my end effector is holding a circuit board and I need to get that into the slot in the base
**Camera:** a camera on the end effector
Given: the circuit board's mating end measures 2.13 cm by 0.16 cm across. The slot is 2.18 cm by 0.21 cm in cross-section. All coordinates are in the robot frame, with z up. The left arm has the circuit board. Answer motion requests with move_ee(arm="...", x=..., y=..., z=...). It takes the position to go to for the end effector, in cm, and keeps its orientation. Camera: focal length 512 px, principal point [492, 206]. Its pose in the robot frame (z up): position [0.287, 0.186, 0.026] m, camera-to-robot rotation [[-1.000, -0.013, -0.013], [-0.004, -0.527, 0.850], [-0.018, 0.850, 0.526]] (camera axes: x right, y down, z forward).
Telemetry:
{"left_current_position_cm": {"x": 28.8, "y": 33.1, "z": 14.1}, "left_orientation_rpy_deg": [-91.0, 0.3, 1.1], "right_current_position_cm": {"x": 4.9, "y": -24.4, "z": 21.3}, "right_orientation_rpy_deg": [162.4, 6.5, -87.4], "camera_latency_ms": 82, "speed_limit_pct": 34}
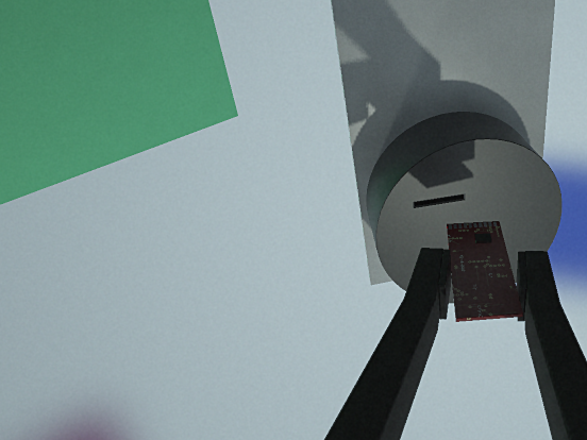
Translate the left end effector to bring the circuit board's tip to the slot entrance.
move_ee(arm="left", x=30.3, y=34.7, z=14.0)
